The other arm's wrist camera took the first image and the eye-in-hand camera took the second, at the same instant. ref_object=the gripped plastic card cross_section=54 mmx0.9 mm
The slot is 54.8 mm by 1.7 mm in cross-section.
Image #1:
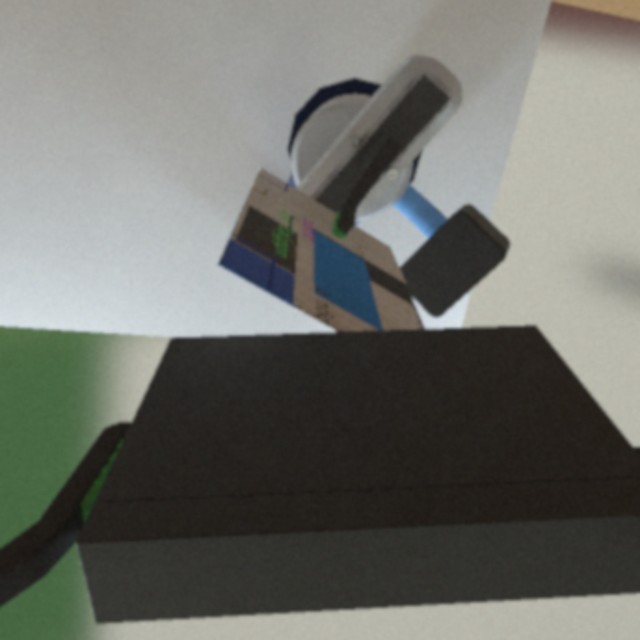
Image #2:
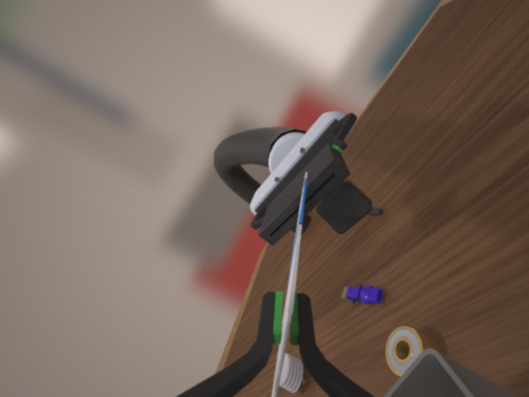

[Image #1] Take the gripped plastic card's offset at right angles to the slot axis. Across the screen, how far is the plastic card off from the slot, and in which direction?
2.1 mm to the left

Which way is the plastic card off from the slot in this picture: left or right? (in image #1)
left

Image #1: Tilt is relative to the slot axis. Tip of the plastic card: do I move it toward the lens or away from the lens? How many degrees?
Away from the lens, 2°

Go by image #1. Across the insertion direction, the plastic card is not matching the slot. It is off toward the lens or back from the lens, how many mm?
Toward the lens, 2.3 mm.

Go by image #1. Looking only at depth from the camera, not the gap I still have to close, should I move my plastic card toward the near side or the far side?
Toward the far side.

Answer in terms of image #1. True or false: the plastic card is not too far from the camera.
True
